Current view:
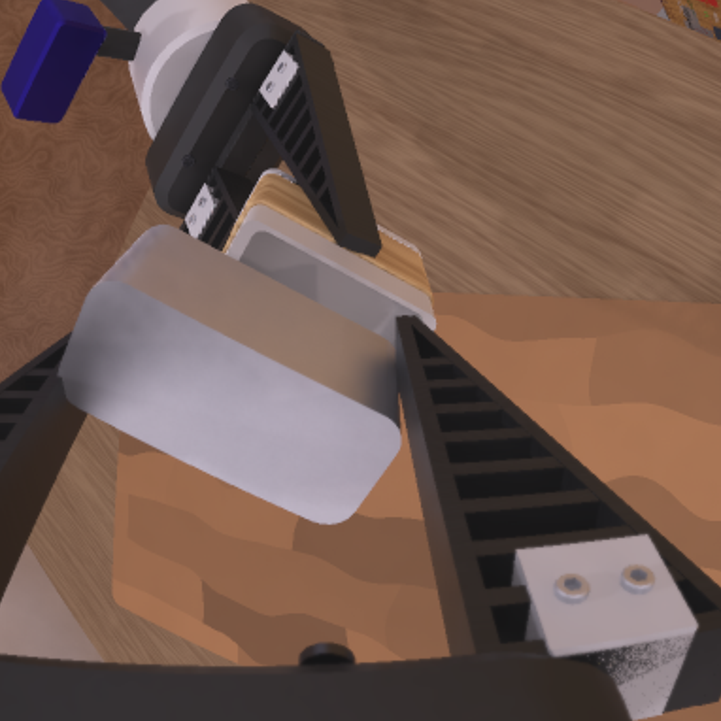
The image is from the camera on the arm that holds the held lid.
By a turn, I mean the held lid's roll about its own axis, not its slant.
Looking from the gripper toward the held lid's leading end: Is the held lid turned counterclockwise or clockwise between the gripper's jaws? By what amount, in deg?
30° clockwise
